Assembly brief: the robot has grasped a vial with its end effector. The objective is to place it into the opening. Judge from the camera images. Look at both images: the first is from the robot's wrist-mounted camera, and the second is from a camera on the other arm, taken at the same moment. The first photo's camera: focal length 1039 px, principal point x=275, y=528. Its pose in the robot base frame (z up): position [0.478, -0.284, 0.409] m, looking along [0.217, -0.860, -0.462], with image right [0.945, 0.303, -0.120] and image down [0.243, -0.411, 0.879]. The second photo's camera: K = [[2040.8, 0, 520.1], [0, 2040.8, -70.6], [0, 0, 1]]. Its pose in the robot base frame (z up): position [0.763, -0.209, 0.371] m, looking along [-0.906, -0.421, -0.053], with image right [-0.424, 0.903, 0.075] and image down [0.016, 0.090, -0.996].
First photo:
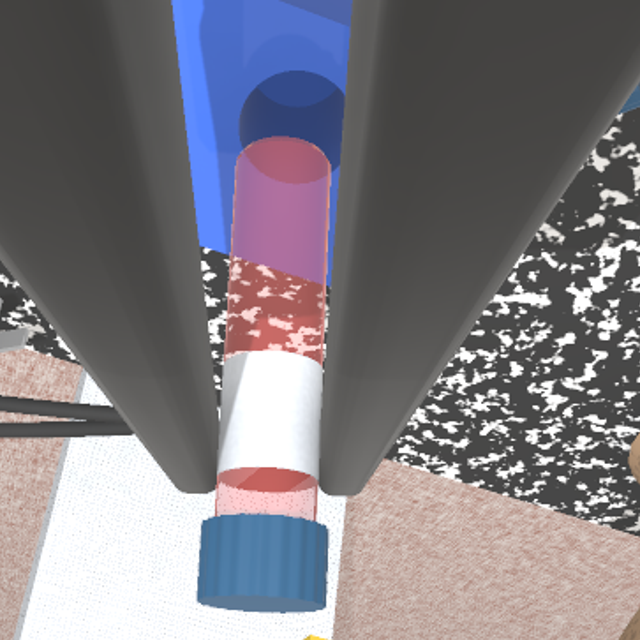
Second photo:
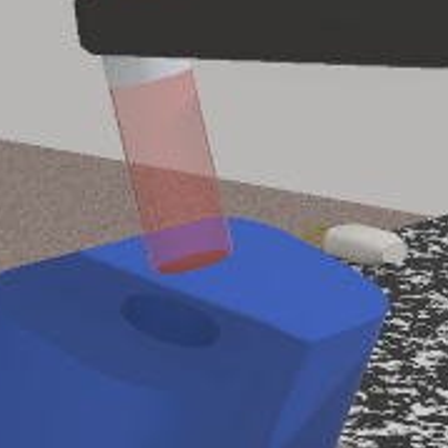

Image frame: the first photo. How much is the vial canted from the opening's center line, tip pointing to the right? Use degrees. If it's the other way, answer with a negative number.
1

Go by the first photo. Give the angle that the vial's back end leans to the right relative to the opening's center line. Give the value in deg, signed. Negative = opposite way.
-1

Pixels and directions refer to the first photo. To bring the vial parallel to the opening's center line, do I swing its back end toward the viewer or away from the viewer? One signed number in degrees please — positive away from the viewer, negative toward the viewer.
-33

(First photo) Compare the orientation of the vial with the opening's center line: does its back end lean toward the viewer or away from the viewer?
Away

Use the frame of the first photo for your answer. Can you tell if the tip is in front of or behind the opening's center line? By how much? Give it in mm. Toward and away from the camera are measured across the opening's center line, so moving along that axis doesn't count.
Behind, 0.1 mm

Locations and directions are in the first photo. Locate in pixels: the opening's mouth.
x=296, y=129

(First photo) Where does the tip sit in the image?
x=283, y=160

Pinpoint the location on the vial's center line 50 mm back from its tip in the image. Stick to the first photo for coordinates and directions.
x=265, y=519

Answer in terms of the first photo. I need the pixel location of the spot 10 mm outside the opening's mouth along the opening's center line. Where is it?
x=296, y=161

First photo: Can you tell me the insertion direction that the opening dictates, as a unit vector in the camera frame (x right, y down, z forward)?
[0.02, -0.71, 0.70]

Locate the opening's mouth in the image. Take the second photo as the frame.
x=170, y=320

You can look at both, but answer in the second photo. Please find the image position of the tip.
x=193, y=262

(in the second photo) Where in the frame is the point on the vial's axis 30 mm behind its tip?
x=149, y=75

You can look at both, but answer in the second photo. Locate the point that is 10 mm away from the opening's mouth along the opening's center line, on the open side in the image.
x=191, y=263

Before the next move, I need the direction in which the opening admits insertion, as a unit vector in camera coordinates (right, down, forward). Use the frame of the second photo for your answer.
[-0.35, 0.92, 0.18]

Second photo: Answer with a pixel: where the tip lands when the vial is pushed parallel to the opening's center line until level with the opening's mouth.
x=173, y=316

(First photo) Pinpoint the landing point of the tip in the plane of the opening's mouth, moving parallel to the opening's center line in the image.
x=284, y=130
